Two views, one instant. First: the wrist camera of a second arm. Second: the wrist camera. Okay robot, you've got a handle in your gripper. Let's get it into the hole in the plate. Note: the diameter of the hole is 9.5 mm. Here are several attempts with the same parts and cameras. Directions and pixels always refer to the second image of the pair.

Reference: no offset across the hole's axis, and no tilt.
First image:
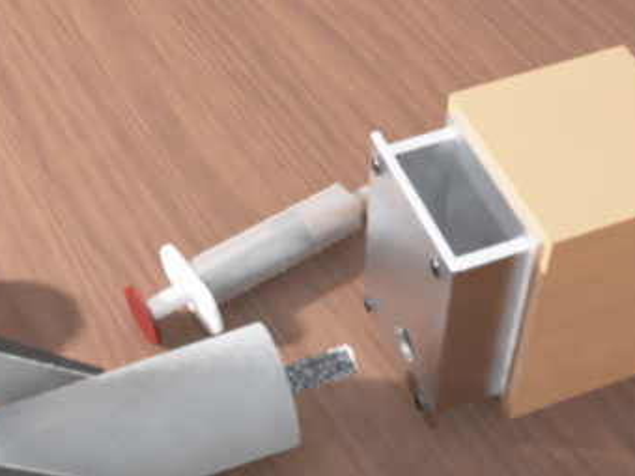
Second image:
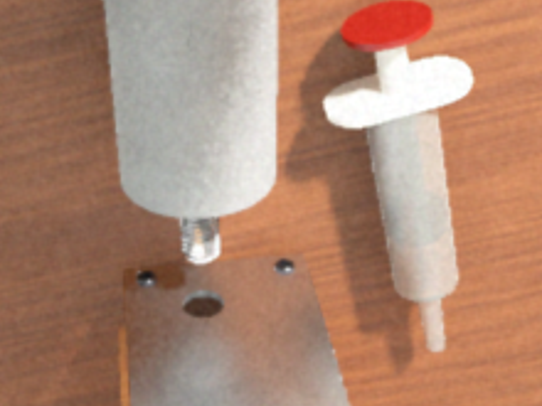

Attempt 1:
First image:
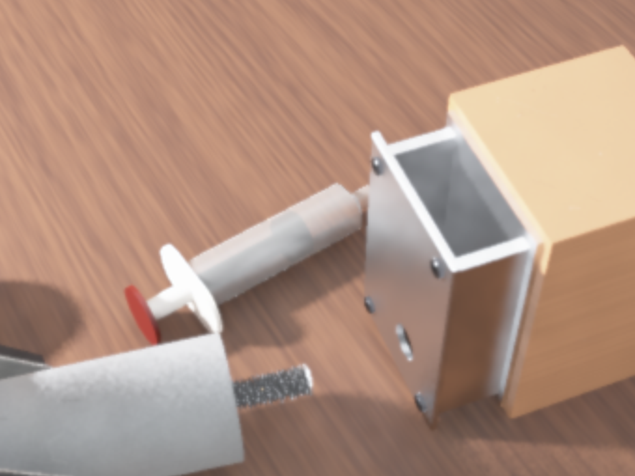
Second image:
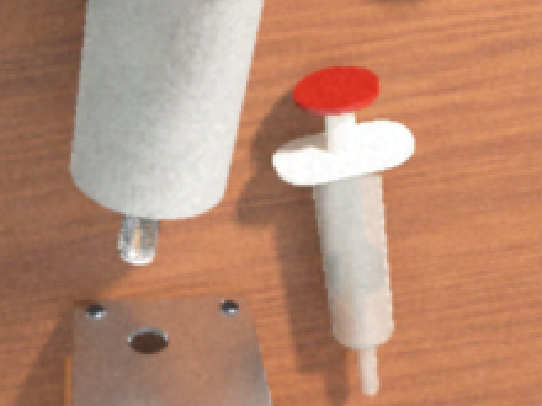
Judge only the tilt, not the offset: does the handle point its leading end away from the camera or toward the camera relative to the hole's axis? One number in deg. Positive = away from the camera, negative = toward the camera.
0

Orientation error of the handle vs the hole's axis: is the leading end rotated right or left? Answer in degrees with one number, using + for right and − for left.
-7
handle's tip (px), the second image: (136, 252)
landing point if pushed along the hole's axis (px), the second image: (136, 346)
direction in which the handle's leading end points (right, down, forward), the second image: [-0.15, 0.79, 0.59]

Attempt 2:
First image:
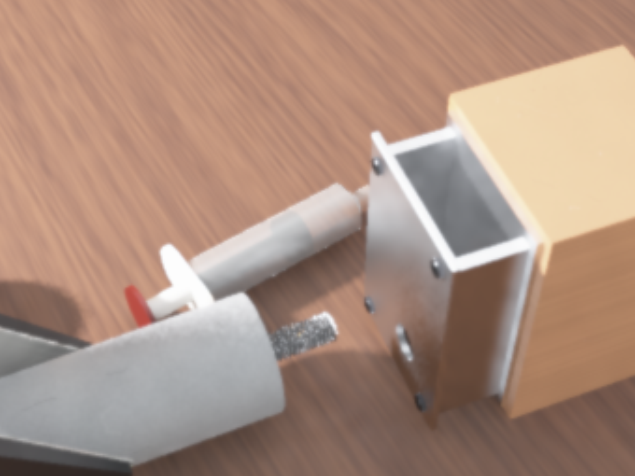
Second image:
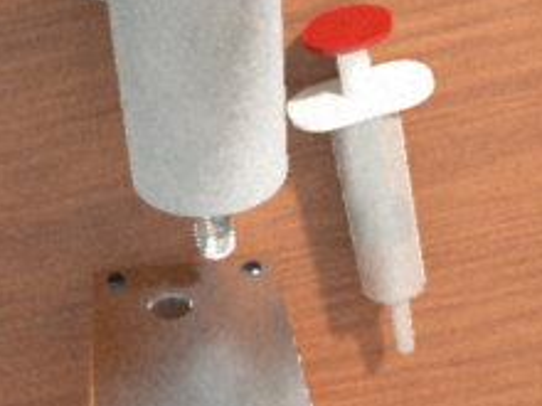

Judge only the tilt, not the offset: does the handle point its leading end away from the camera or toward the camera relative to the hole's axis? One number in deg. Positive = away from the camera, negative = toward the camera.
1

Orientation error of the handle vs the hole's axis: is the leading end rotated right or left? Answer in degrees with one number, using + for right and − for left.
3
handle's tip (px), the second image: (215, 247)
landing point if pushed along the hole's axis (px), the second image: (217, 303)
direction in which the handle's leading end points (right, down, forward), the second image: [0.09, 0.77, 0.63]

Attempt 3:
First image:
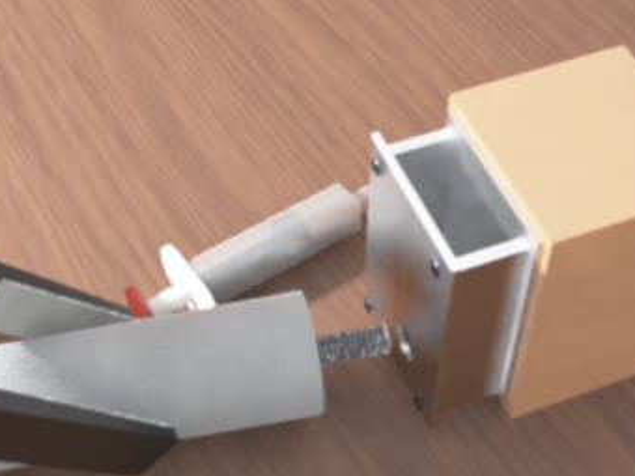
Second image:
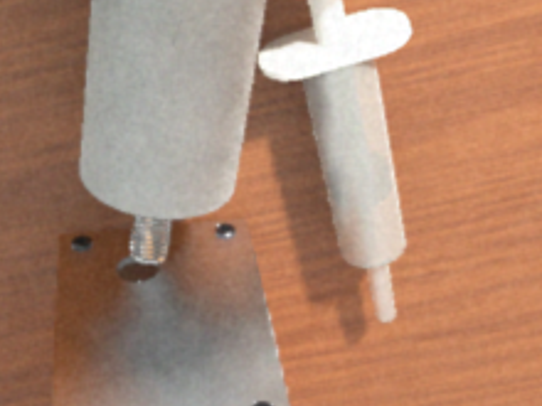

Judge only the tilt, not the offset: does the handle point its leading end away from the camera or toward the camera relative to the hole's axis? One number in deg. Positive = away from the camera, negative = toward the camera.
0

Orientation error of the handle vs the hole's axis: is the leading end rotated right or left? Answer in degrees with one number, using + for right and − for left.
-9
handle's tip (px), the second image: (148, 253)
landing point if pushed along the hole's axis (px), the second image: (149, 267)
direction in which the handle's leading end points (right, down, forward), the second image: [-0.11, 0.79, 0.60]

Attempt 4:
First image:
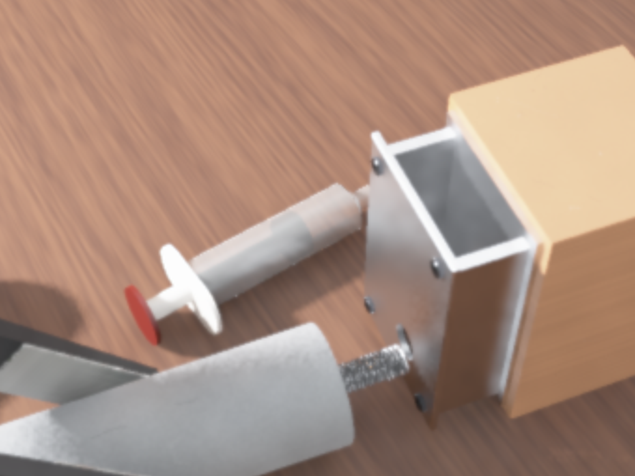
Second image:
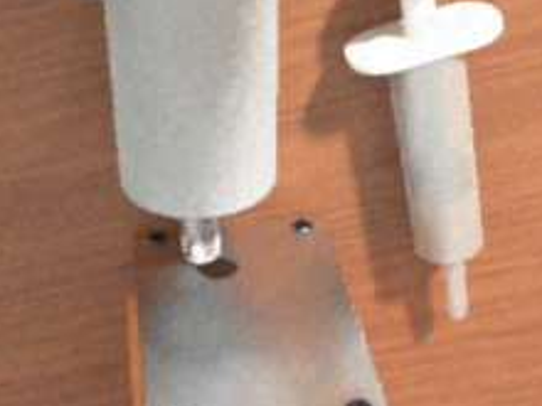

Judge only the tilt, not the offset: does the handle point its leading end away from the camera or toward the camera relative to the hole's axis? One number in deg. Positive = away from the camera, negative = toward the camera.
0

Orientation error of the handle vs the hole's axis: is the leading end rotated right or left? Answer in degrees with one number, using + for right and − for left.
0
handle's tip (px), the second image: (201, 251)
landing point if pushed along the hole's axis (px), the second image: (201, 259)
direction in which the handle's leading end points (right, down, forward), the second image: [0.05, 0.79, 0.61]

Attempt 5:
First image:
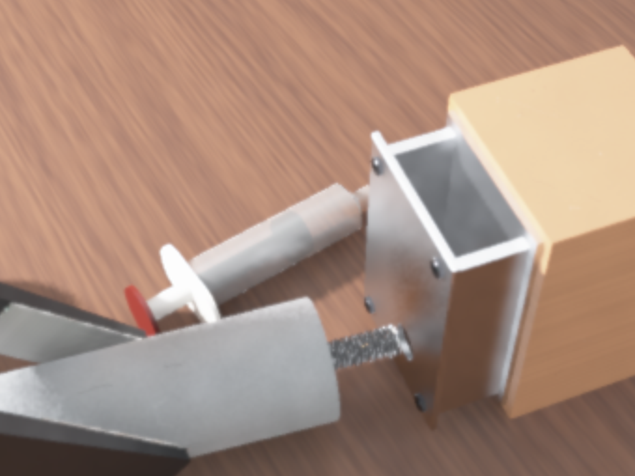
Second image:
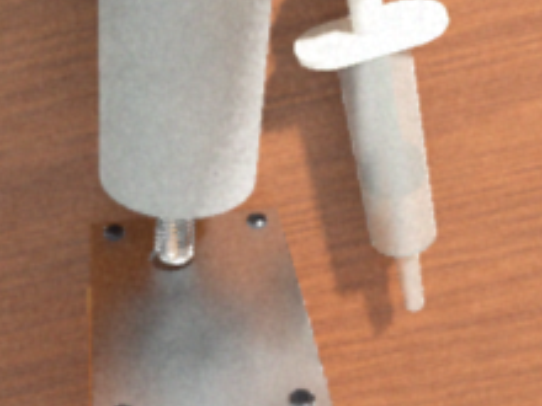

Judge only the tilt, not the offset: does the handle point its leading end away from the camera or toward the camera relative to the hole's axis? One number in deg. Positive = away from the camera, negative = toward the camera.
0

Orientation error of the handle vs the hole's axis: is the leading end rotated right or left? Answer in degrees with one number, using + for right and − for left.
-5
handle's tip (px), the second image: (174, 252)
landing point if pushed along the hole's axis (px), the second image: (174, 260)
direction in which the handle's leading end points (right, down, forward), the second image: [-0.04, 0.79, 0.61]
